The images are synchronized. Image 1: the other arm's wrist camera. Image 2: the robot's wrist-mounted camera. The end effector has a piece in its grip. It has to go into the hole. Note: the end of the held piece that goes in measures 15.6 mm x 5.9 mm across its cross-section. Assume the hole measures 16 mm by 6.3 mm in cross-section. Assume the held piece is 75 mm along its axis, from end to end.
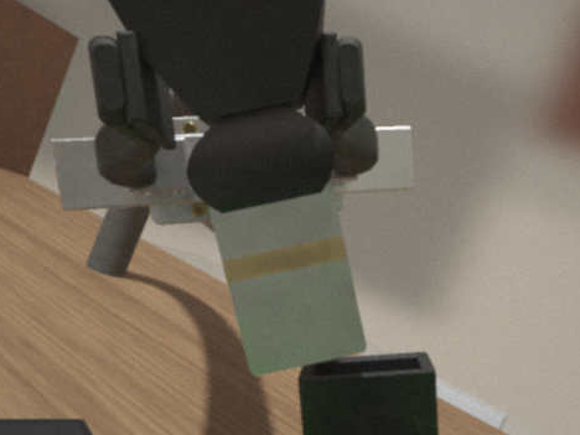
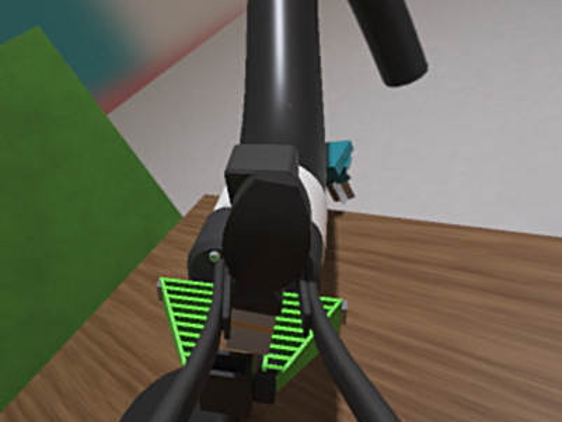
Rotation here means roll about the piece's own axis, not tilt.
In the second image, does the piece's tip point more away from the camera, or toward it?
away
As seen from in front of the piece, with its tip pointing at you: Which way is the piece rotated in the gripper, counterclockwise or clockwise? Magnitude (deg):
counterclockwise, 9 deg
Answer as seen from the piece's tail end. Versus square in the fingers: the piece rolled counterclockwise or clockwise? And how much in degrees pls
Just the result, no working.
clockwise, 9 deg
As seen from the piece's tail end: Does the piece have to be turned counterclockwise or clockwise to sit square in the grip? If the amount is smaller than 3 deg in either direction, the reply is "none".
counterclockwise
